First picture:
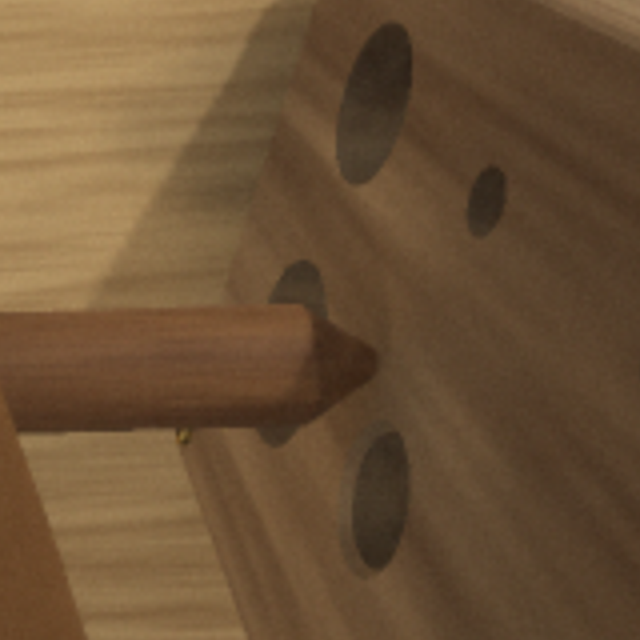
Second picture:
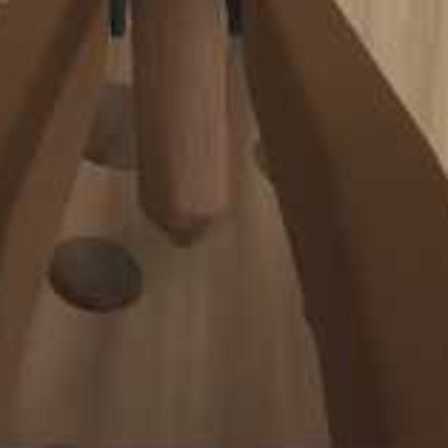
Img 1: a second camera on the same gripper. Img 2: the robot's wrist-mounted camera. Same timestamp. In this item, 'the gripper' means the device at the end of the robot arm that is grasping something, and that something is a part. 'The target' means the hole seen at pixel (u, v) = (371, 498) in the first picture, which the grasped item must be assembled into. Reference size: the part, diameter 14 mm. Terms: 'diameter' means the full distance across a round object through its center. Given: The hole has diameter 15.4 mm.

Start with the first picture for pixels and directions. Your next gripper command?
Tilt the part's tail end 12.5 degrees up in the image and 5.8 degrees closer to the camera, pivoting on its leading end. Shift the part 15 mm down in the image and 1 mm closer to the camera. Then slide it straight in.
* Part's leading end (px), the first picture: [374, 361]
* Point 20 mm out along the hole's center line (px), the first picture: [199, 466]
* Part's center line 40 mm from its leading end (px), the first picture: [24, 372]
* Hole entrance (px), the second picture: [96, 266]
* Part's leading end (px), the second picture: [183, 240]
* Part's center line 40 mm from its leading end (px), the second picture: [177, 20]
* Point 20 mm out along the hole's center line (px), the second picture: [122, 159]
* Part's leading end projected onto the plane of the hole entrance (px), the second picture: [181, 247]
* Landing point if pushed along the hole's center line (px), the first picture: [386, 364]

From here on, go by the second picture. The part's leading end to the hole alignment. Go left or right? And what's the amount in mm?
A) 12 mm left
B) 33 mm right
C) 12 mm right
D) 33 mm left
A

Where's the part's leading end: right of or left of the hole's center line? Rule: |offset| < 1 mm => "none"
Right
